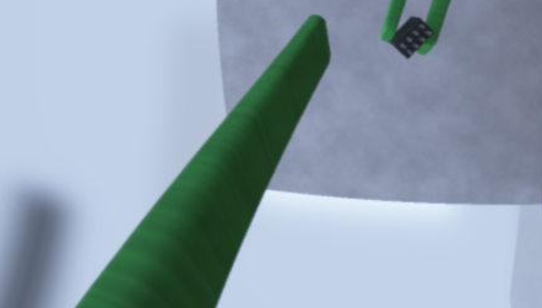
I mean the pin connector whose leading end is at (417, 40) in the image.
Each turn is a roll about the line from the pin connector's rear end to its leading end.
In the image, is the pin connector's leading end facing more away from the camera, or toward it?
Toward
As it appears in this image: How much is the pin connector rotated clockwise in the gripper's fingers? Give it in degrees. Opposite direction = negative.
24.0
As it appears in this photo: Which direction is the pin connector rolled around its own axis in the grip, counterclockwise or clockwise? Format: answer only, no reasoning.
Clockwise
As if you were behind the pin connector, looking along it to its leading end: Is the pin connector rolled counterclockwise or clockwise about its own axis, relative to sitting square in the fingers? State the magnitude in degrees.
Counterclockwise, 24.0°
